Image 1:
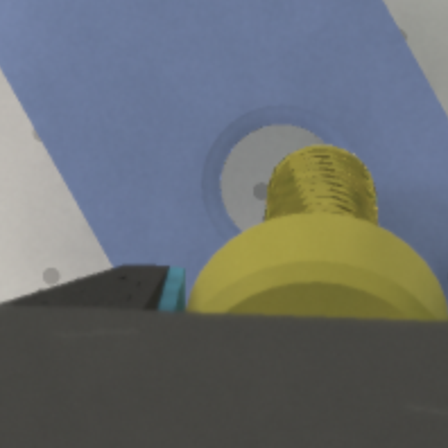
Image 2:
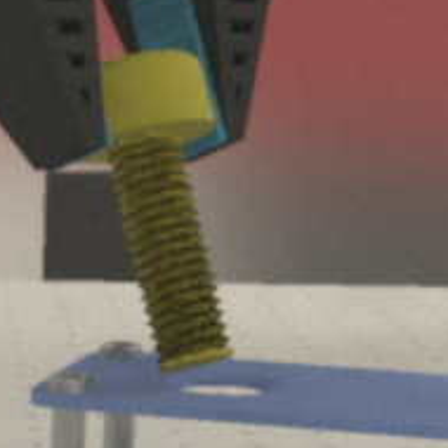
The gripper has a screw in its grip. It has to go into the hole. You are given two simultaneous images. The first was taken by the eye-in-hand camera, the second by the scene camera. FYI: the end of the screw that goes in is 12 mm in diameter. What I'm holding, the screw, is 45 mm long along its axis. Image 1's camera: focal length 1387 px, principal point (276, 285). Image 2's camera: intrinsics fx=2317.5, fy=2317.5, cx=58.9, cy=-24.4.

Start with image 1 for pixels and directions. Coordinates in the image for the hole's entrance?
(280, 184)
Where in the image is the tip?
(321, 194)
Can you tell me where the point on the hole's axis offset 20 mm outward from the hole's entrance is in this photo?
(276, 179)
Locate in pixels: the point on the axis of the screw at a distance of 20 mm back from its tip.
(319, 269)
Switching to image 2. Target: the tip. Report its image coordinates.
(196, 363)
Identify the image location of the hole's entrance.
(222, 383)
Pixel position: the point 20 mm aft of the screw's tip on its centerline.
(164, 232)
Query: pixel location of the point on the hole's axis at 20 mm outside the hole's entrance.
(225, 247)
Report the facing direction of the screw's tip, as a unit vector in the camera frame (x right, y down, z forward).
[0.23, 0.94, -0.27]
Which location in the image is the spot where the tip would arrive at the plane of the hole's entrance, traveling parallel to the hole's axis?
(196, 385)
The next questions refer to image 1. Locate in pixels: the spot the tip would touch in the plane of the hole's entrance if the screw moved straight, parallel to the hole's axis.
(321, 195)
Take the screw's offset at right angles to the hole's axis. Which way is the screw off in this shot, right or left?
It's off to the right.
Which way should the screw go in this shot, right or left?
It should go left.
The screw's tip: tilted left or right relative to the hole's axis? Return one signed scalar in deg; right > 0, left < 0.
1
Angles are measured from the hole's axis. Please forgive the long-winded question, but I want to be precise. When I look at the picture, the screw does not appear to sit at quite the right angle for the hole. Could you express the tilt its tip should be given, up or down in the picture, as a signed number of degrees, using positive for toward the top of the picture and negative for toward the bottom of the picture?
-22°
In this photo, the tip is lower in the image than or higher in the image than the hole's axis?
Lower
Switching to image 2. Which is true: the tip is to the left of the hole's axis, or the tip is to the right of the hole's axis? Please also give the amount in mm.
Left, 4 mm
